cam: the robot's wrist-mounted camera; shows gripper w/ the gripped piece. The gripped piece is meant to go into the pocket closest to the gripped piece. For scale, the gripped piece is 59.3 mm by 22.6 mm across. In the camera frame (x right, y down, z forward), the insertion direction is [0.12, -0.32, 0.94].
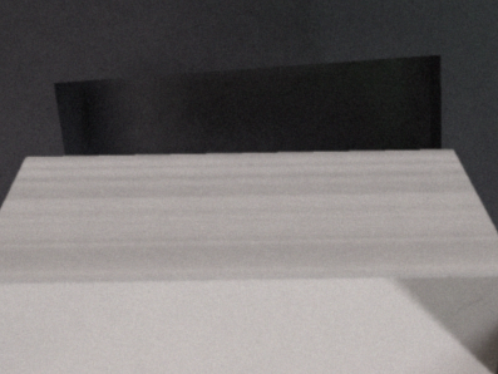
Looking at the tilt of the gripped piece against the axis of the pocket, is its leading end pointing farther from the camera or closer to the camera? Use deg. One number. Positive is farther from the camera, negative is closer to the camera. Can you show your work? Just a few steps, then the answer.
Leading end at (240, 221)
20 mm back along its center line: (241, 306)
If it were straight, that would be at (222, 277)
The difference has a component of 22.8 px farther from the camera
At about 7.3 px/mm, that's 22.8 / 7.3 = 3.1 mm
Its back end leans asin(3.1 / 20) = 9° that way, so its leading end points closer to the camera
Answer: -9

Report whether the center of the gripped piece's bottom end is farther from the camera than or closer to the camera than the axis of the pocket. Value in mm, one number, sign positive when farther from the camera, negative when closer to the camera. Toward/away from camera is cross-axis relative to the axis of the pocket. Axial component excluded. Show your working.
Leading end at (240, 221), pocket at (247, 146)
Gap along the axis ≈ 16.8 mm
Pushed straight in, it lands at (250, 186)
Its miss has a component of 36.7 px farther from the camera
Scale that way ≈ 5.8 px/mm
Offset = 36.7 / 5.8 = 6.3 mm
Answer: +6.3

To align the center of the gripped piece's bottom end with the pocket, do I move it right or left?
Left

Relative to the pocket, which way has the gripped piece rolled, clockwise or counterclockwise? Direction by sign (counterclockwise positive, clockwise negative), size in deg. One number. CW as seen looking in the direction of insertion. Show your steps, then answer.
Across its leading end, its midline runs from (38, 224) to (443, 217)
Matched to the pocket, that would run from (41, 238) to (444, 203)
So it's rolled about 5° clockwise
Answer: -5

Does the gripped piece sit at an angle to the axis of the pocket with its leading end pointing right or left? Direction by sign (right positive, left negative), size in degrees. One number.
-10

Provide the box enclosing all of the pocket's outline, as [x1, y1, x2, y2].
[53, 54, 442, 227]

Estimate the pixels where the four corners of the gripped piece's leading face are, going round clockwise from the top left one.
(26, 156), (452, 148), (434, 280), (48, 287)

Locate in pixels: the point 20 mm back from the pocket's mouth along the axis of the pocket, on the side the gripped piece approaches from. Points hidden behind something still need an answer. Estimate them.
(233, 183)

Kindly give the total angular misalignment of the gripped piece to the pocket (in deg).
13
